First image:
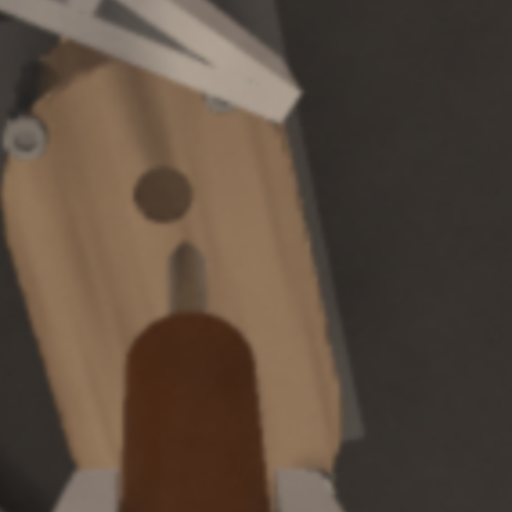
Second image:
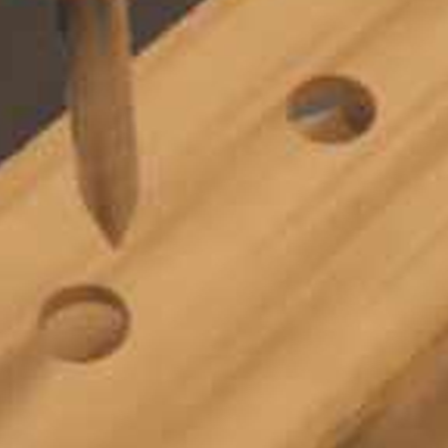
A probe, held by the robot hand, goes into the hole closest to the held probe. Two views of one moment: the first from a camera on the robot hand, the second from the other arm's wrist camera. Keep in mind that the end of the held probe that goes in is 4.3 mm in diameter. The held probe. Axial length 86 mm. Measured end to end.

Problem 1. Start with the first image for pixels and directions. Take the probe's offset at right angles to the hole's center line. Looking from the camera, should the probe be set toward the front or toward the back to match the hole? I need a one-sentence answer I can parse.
It should be set toward the front.
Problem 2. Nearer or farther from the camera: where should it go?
nearer
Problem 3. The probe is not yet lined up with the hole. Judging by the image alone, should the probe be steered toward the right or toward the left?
Toward the left
